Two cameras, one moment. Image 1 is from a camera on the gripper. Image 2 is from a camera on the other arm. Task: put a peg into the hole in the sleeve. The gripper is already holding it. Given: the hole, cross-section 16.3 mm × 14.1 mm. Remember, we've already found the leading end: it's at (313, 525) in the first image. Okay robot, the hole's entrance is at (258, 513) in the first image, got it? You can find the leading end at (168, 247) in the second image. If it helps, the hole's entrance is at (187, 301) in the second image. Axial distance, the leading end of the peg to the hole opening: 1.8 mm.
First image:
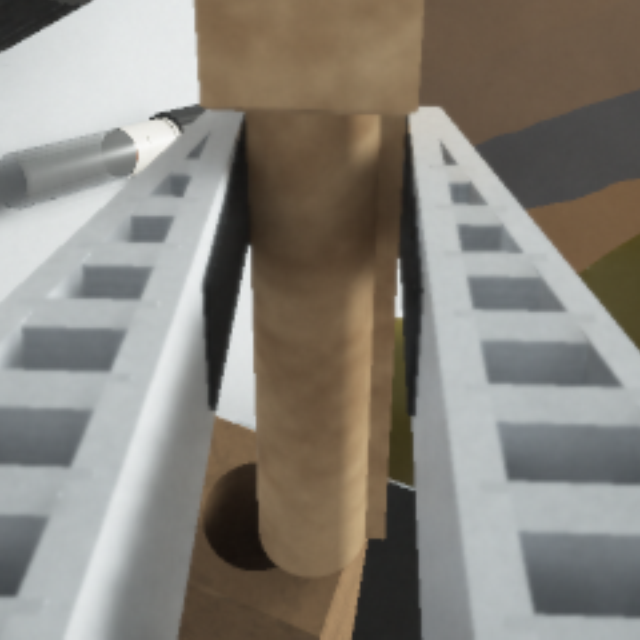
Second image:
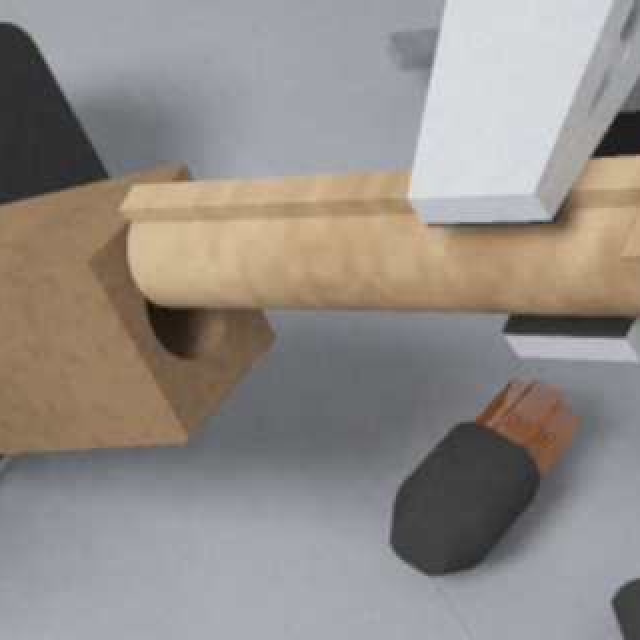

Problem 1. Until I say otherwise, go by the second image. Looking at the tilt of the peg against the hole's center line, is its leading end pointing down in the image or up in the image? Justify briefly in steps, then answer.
Leading end at (168, 247)
50 mm back along its center line: (544, 241)
If it were straight, that would be at (544, 177)
The difference has a component of 63.6 px down in the image
At about 10.76 px/mm, that's 63.6 / 10.76 = 5.9 mm
Its back end leans asin(5.9 / 50) = 7° that way, so its leading end points up in the image
Answer: up

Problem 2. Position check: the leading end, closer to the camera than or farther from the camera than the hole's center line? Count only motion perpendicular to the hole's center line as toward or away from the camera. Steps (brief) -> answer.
The second image: leading end at (168, 247), hole at (187, 301)
The first image: leading end at (313, 525), hole at (258, 513)
Let g be the gap along the axis, d the offset away from the second image's camera, and s the offset downward in the second image
s ≈ -6.5 mm
In the second image it looks -1.3 mm out along the axis: 0.72 g + 0.69 d + 0.02 s = -1.3
In the first image it looks -1.2 mm out along the axis: 0.52 g - 0.57 d + 0.64 s = -1.2
Solving: g = 1.8 mm, d = -3.6 mm
Answer: closer

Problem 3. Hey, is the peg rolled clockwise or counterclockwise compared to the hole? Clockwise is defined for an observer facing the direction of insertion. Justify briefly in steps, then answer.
Across its leading end, its midline runs from (142, 293) to (193, 203)
Matched to the hole, that would run from (133, 280) to (202, 216)
So it's rolled about 18° counterclockwise
Answer: counterclockwise
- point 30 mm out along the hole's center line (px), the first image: (267, 354)
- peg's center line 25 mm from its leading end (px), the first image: (313, 375)
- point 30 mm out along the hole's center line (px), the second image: (389, 270)
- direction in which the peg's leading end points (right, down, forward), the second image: [-0.68, -0.09, 0.73]
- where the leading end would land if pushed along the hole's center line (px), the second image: (157, 250)
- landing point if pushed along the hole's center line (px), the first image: (312, 534)
